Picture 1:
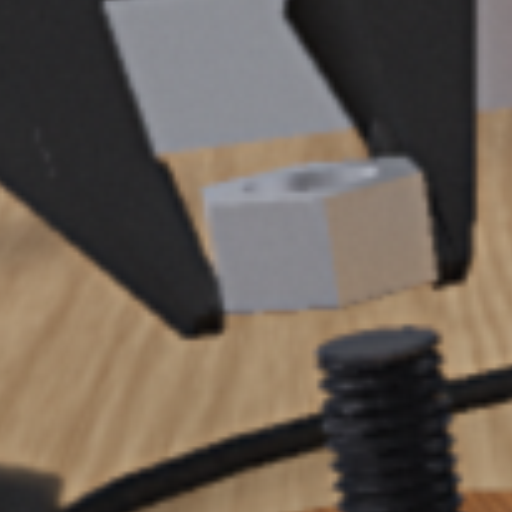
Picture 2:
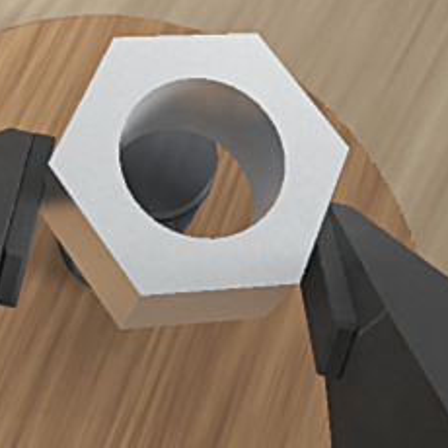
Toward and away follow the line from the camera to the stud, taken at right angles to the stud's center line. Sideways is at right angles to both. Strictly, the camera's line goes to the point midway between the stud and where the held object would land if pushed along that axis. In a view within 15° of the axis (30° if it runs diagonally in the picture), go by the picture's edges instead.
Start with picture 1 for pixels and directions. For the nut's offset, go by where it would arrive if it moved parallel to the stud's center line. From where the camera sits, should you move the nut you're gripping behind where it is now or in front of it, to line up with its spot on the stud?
In front
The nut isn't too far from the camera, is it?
Yes, it is.
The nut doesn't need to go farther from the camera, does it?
No, it doesn't.
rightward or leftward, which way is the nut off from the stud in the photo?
leftward
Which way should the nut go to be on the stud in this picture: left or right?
right
